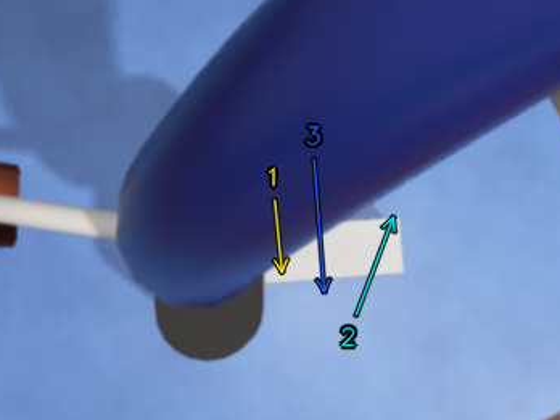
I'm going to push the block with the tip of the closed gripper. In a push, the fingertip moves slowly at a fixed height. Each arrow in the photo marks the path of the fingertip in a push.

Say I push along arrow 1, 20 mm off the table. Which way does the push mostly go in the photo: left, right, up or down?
down

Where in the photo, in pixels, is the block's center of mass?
(328, 252)

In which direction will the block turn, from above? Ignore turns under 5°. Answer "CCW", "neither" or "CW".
CCW
